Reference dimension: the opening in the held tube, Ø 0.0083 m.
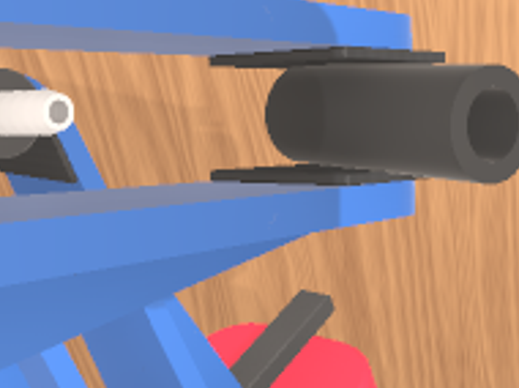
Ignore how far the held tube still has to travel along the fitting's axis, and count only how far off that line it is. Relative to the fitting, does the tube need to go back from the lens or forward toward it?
Forward toward the lens, 0.9 mm.

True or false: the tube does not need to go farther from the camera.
True

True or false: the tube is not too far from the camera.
False

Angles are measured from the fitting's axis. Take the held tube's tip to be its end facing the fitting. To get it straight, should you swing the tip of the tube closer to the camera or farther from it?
closer

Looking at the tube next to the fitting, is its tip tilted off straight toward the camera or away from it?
Its tip is tilted off away from the camera.

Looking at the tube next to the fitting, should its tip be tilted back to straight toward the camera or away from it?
Its tip should be tilted back toward the camera.

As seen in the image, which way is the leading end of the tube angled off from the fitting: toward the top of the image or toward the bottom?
top

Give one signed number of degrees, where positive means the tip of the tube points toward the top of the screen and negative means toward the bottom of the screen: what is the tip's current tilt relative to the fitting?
3

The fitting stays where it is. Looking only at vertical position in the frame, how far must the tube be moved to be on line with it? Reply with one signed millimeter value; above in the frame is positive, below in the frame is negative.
+1.1 mm
